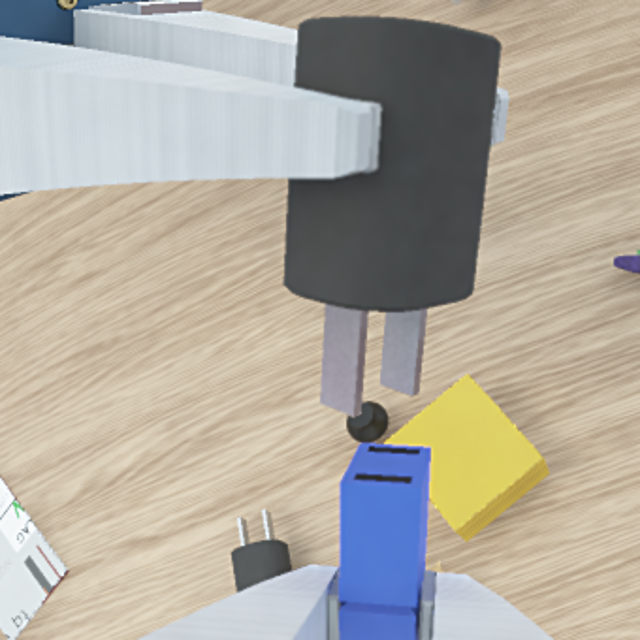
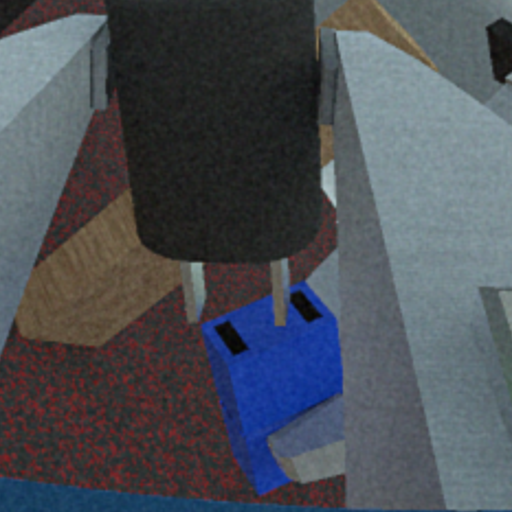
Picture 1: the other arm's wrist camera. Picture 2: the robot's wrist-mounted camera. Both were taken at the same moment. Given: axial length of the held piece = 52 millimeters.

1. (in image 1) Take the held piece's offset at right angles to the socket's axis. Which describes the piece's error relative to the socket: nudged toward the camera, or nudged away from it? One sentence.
It's nudged away from the camera.
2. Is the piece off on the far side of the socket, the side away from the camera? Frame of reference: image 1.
Yes
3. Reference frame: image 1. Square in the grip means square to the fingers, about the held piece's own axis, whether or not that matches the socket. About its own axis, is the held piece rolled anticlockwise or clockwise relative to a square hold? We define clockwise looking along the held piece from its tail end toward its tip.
Clockwise
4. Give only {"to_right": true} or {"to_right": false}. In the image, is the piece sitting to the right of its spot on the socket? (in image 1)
{"to_right": false}
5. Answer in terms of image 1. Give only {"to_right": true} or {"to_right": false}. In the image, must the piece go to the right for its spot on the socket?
{"to_right": true}
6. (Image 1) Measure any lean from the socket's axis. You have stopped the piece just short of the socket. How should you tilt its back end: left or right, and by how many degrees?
Left, 3°
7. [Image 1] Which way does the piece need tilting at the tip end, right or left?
Right
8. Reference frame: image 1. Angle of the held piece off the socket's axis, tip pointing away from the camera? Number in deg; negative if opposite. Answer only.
+7
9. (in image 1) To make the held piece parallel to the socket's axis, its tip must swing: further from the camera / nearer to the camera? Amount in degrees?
7° nearer
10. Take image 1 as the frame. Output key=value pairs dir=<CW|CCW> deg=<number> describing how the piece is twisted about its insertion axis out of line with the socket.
dir=CW deg=33
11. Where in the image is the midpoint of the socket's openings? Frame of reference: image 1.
(388, 463)
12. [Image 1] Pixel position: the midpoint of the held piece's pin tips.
(370, 400)
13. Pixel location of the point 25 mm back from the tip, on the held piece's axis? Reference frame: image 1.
(384, 226)
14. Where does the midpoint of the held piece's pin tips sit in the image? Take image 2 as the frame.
(239, 313)
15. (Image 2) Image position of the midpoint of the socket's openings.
(267, 322)
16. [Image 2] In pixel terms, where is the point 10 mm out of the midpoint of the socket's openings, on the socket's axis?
(259, 275)
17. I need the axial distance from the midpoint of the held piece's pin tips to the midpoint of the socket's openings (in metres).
0.0076
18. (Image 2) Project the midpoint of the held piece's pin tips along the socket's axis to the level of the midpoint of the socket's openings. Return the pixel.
(247, 348)
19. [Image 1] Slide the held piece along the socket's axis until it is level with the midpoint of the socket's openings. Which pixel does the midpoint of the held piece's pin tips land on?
(369, 451)
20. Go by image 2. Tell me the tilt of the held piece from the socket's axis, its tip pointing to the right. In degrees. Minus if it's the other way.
-5
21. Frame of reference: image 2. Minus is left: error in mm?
-3.9 mm
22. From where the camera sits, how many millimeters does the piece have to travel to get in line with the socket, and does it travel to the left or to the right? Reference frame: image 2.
3.9 mm, to the right
